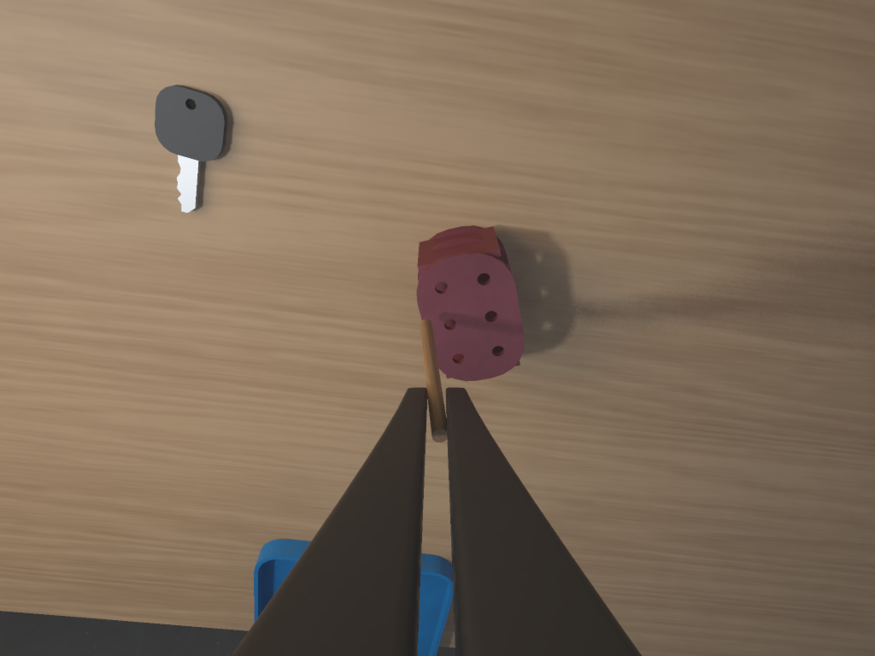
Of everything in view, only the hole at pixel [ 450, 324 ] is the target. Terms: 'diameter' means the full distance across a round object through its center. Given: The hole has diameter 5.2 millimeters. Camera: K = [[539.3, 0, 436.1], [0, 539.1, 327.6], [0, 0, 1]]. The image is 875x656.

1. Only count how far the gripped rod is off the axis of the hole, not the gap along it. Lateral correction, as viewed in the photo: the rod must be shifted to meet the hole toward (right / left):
Right
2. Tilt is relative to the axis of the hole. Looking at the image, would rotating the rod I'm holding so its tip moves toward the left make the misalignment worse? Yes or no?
Yes
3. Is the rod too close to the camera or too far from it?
Too close
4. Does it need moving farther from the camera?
Yes.
